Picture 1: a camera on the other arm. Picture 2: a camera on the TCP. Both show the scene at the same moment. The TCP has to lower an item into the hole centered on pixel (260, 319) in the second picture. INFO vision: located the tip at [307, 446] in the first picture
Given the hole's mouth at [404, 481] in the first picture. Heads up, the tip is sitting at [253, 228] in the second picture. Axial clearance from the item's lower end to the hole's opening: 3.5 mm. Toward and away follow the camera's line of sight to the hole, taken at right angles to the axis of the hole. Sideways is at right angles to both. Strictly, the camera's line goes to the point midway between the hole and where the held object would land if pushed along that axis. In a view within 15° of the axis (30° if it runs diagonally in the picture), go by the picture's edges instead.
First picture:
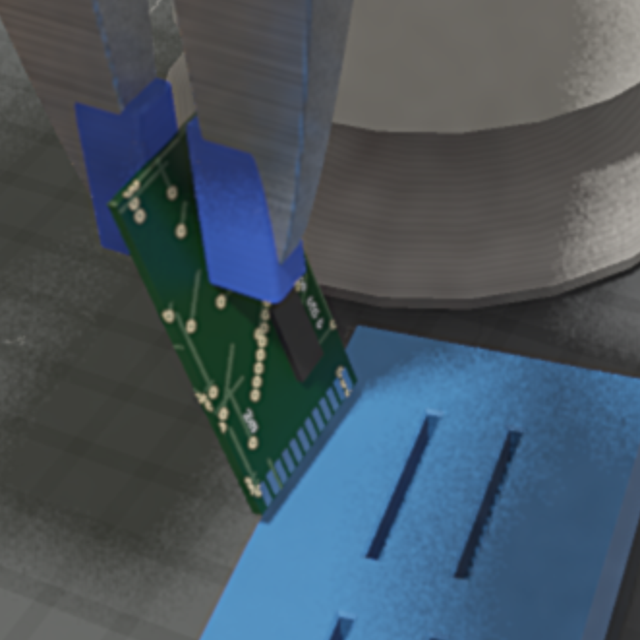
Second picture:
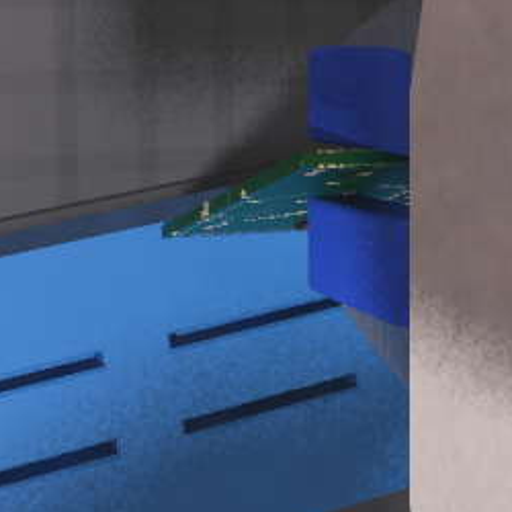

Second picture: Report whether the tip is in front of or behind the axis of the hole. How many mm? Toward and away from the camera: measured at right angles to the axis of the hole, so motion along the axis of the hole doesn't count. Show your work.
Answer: The second picture: tip at [253, 228], hole at [260, 319]
The first picture: tip at [307, 446], hole at [404, 481]
Let g be the gap along the axis, d the offset away from the second picture's camera, and s the offset downward in the second picture
s ≈ -11.0 mm
In the second picture it looks -6.6 mm out along the axis: 0.41 g + 0.91 d + 0.07 s = -6.6
In the first picture it looks 5.9 mm out along the axis: 0.66 g + 0.41 d - 0.63 s = 5.9
Solving: g = 3.4 mm, d = -7.9 mm
Answer: in front, 7.9 mm

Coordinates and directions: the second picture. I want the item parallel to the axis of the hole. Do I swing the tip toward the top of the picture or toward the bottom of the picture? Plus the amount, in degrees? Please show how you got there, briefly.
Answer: Tip at [253, 228]
30 mm back along its center line: [338, 192]
If it were straight, that would be at [348, 262]
The difference has a component of 59.8 px toward the top of the picture
At about 8.83 px/mm, that's 59.8 / 8.83 = 6.8 mm
Its tail end leans asin(6.8 / 30) = 13° that way, so its tip points toward the bottom of the picture
Answer: up, 13 degrees

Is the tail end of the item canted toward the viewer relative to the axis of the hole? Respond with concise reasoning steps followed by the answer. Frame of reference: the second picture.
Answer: Tip at [253, 228]
30 mm back along its center line: [338, 192]
If it were straight, that would be at [348, 262]
The difference has a component of 32.9 px toward the viewer
At about 7.99 px/mm, that's 32.9 / 7.99 = 4.1 mm
Its tail end leans asin(4.1 / 30) = 8° that way, so its tip points away from the viewer
Answer: yes

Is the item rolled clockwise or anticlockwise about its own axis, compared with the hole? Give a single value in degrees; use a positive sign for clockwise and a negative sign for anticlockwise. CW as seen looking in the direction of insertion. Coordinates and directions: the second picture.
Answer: 9

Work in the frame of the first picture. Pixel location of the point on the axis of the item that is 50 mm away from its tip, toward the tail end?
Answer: [177, 149]

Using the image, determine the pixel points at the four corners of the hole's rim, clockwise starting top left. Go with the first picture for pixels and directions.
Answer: [427, 411], [440, 413], [379, 558], [364, 555]

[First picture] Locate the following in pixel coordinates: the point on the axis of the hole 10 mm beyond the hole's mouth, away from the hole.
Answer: [400, 430]

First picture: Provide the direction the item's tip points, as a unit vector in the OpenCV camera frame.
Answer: [0.26, 0.83, 0.50]

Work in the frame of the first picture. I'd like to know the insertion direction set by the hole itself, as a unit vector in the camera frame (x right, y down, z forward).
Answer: [0.01, 0.80, 0.60]

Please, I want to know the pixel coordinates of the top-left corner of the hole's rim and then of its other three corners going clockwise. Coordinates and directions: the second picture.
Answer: [170, 335], [344, 291], [346, 305], [172, 349]

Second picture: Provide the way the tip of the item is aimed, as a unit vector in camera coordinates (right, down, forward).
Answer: [-0.30, 0.26, 0.92]

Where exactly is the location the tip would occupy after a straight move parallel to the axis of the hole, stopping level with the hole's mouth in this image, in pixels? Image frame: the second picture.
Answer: [244, 224]

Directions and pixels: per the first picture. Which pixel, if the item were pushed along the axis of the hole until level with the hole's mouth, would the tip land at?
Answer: [309, 463]
